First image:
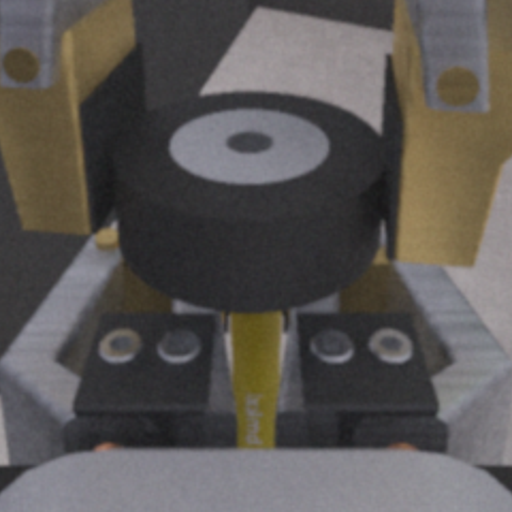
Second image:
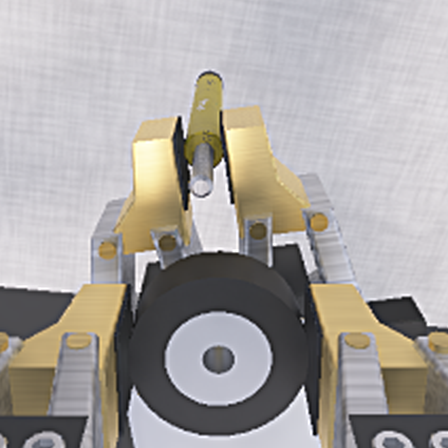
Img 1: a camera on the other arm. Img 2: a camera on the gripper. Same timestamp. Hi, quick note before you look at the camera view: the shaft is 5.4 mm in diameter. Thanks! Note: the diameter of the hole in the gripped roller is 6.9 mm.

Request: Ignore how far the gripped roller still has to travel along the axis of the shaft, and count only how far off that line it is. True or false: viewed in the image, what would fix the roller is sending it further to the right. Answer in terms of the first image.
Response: True
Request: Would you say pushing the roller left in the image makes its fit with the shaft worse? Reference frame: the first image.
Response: Yes
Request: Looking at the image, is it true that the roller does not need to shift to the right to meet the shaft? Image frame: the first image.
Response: No
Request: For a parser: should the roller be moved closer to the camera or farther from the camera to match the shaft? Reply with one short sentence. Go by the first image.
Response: It should be moved farther from the camera.
